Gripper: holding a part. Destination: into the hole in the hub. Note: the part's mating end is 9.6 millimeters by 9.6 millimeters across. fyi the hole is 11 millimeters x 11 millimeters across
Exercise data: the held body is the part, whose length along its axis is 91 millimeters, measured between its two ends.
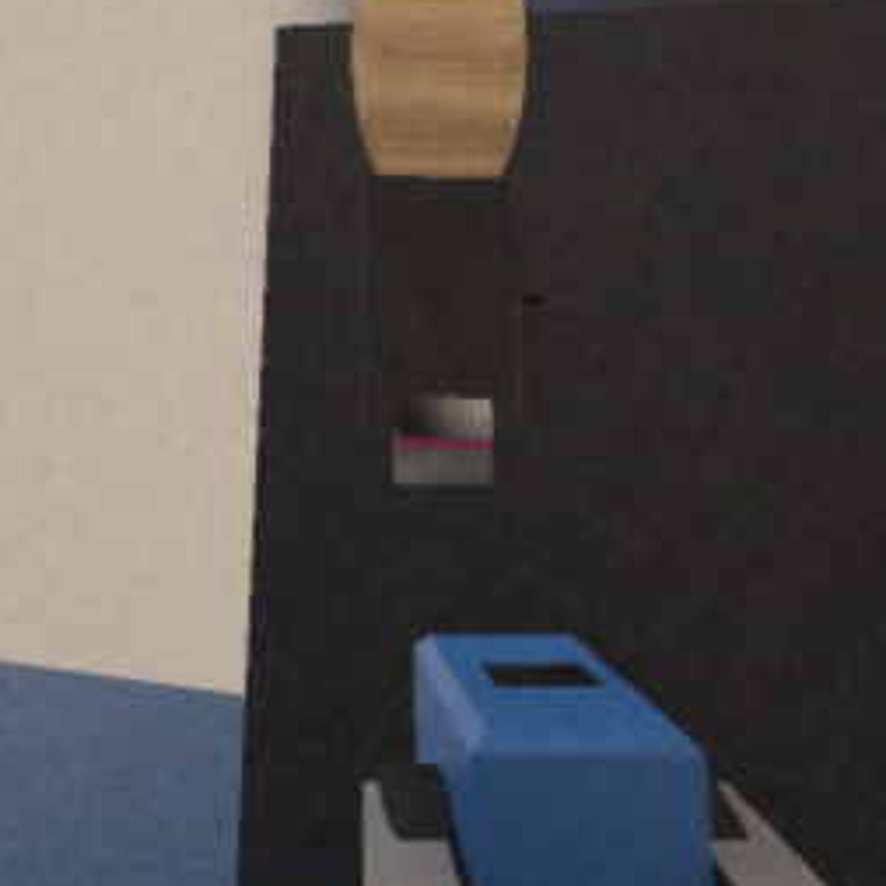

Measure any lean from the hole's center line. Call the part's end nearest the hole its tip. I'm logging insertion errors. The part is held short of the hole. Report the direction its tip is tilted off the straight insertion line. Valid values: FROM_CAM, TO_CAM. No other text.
TO_CAM
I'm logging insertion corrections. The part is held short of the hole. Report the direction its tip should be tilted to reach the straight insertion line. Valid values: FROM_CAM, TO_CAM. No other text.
FROM_CAM
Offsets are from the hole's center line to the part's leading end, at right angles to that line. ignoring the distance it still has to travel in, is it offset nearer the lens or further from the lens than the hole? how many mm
nearer the lens, 3.1 mm
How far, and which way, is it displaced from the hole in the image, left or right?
9.6 mm left
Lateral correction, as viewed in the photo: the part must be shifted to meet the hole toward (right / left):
Right
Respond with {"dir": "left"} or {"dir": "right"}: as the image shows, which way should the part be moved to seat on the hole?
{"dir": "right"}
